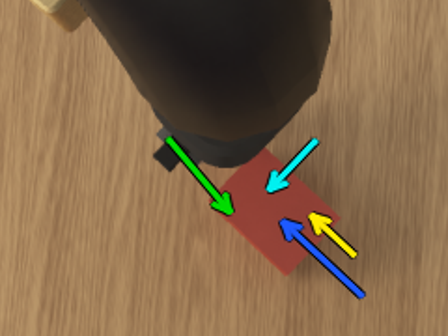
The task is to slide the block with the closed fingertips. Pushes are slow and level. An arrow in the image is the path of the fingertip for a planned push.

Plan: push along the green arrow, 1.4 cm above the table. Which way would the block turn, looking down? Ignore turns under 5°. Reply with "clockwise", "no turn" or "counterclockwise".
counterclockwise
